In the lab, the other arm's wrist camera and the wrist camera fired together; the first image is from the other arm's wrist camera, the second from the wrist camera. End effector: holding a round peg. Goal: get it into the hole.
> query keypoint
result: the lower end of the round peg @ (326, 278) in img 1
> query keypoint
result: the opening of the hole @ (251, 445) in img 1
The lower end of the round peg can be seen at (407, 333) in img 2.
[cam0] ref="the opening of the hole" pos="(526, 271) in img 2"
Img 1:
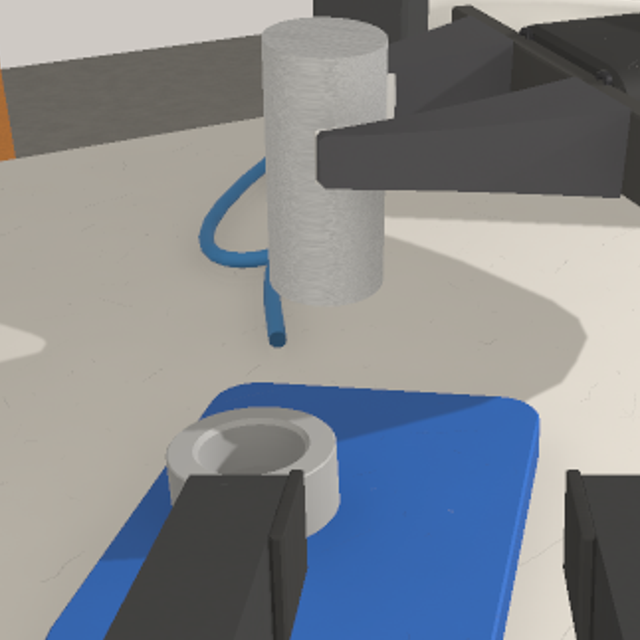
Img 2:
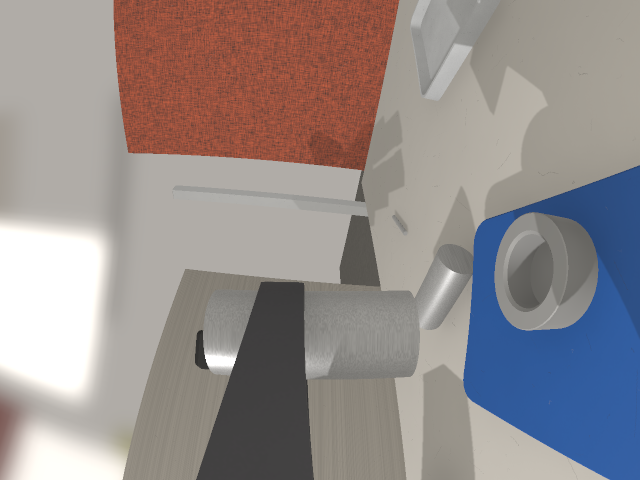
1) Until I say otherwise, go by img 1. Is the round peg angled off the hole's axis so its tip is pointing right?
no

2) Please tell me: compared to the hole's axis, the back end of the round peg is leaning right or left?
right
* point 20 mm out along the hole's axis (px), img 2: (481, 267)
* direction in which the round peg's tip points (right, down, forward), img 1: [-0.05, 0.84, 0.54]

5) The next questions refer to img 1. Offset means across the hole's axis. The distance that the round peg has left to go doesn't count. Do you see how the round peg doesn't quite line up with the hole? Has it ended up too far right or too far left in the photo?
It's ended up too far right.

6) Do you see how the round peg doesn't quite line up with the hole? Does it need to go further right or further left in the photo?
It needs to go further left.
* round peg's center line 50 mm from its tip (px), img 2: (239, 333)
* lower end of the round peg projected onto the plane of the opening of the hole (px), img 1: (337, 449)
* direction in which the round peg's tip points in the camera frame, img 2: [1.00, 0.00, -0.02]
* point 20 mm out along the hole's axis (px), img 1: (244, 373)

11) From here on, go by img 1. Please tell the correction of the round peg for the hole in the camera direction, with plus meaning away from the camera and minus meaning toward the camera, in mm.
+5 mm

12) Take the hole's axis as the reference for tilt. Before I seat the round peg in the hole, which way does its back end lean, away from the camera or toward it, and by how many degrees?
Toward the camera, by 7 degrees.

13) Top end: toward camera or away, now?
toward
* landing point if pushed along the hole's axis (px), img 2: (524, 332)
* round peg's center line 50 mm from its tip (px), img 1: (325, 68)
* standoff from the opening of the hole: 45 mm
